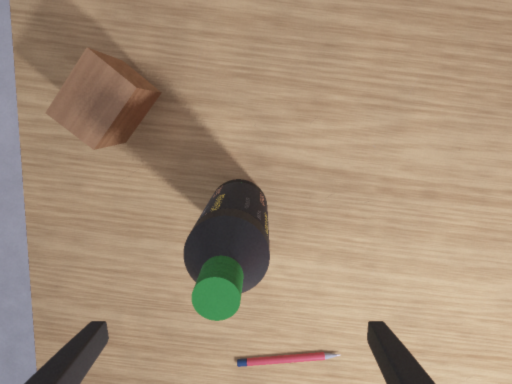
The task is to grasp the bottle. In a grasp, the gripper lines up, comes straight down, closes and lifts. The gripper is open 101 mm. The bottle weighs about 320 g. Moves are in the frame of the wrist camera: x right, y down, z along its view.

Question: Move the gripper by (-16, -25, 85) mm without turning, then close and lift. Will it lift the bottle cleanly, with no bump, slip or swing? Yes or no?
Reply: No

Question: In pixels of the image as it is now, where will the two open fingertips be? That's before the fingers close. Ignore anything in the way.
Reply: (145, 236) and (297, 235)
